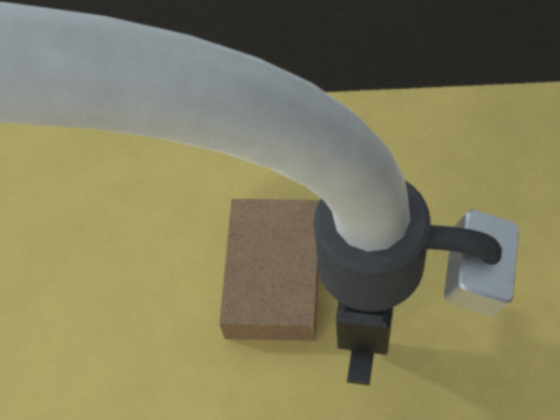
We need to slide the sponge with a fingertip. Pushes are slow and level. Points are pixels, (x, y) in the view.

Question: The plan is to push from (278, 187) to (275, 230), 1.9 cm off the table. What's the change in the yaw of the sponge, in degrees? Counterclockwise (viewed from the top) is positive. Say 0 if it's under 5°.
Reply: 0
